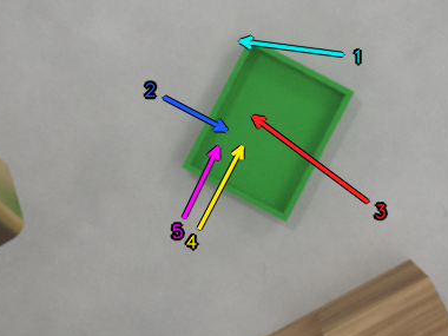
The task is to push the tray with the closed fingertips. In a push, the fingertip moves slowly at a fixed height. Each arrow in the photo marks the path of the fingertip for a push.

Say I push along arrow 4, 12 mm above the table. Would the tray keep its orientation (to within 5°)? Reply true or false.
false
